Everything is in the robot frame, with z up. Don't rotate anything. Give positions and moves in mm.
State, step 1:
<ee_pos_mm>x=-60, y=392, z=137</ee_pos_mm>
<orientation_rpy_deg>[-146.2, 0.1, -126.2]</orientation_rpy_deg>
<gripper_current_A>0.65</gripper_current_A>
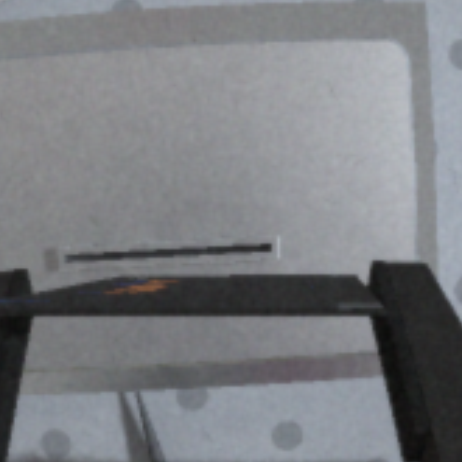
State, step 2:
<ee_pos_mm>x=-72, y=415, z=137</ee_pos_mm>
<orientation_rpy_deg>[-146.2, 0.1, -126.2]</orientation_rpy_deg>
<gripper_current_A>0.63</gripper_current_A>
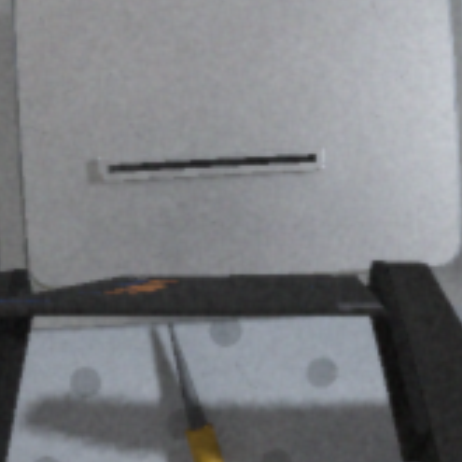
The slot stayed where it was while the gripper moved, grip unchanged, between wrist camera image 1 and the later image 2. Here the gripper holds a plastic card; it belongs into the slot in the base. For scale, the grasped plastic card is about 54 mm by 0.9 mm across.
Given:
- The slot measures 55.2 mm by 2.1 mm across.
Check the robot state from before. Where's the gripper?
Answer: x=-72, y=415, z=137
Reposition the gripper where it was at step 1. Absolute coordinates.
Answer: x=-60, y=392, z=137
